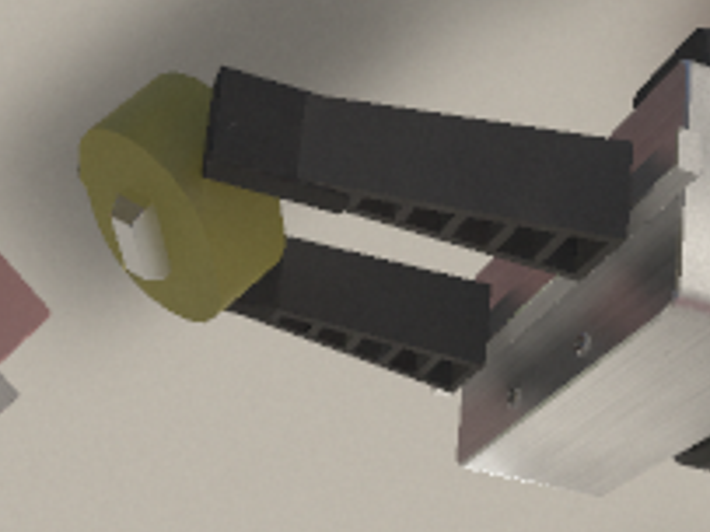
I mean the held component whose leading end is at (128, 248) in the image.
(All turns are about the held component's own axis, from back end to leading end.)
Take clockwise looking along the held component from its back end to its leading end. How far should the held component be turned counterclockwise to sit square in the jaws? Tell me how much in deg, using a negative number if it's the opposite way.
32
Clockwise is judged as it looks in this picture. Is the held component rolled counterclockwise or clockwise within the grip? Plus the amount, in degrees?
32° counterclockwise
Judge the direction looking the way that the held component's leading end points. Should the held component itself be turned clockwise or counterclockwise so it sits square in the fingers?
Counterclockwise
